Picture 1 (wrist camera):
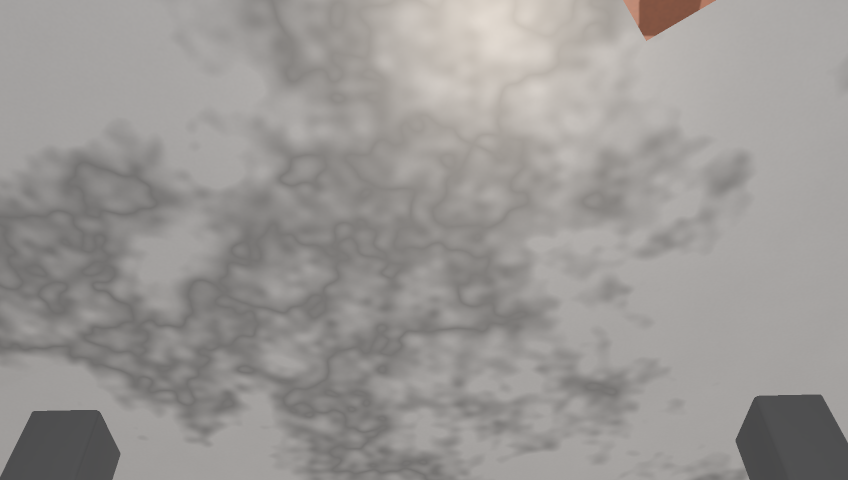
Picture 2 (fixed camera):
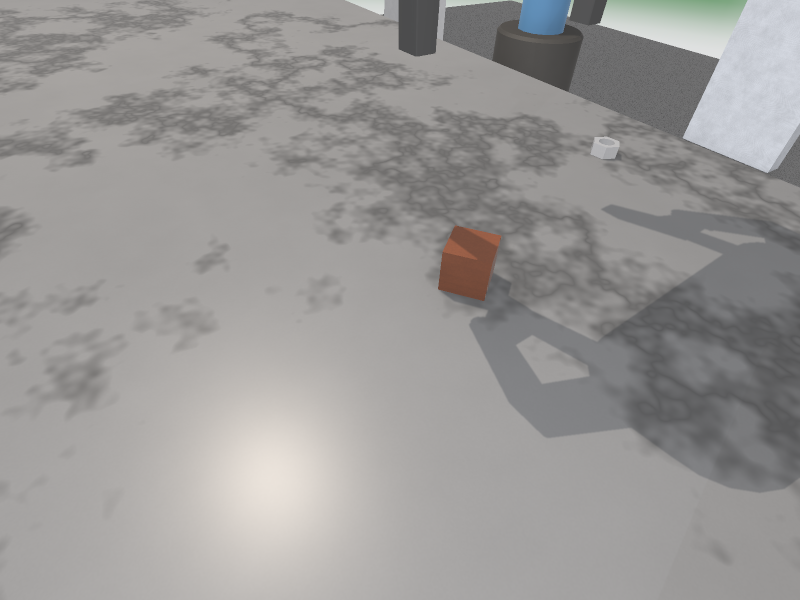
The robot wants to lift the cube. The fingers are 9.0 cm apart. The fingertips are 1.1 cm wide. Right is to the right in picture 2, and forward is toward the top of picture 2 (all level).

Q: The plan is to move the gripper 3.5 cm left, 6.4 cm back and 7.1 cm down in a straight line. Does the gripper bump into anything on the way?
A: No
